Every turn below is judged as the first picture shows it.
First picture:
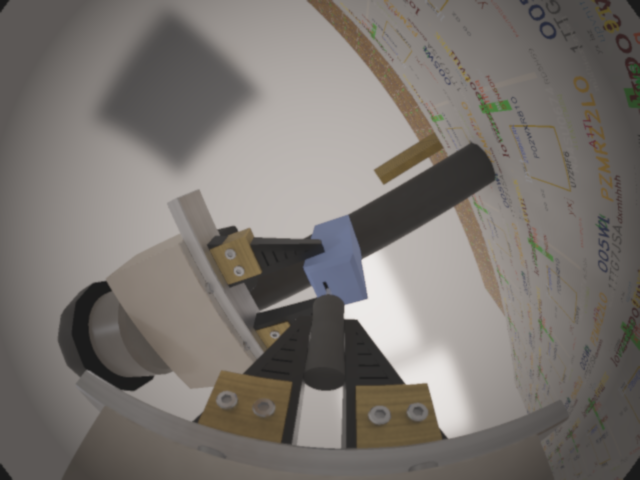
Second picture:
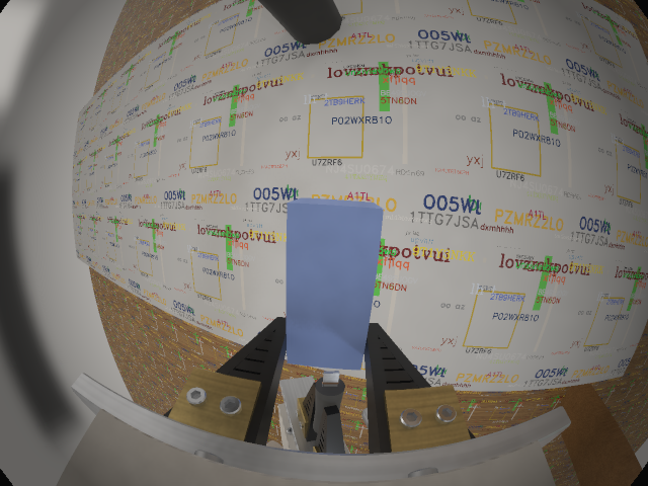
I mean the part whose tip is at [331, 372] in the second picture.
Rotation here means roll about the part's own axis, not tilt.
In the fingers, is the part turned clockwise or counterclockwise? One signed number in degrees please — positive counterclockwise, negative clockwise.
14
